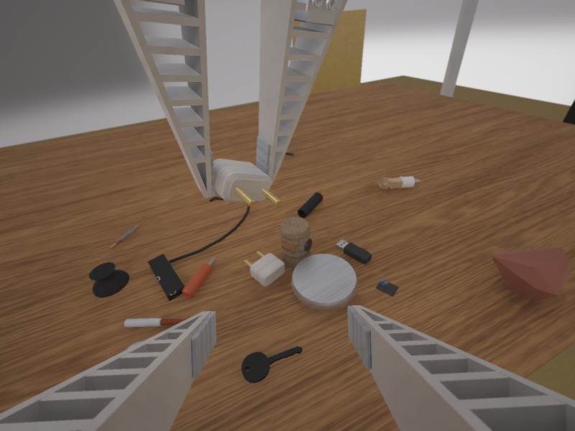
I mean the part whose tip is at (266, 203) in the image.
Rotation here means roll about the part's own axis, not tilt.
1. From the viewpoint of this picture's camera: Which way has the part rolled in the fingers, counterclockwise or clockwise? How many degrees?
17.3° clockwise
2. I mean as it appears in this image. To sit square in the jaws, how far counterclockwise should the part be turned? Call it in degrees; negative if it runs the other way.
17.3
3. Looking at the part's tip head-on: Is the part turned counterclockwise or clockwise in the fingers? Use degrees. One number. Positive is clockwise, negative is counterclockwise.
17.3
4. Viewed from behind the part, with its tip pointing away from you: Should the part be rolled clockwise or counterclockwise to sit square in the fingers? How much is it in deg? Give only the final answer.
17.3° clockwise
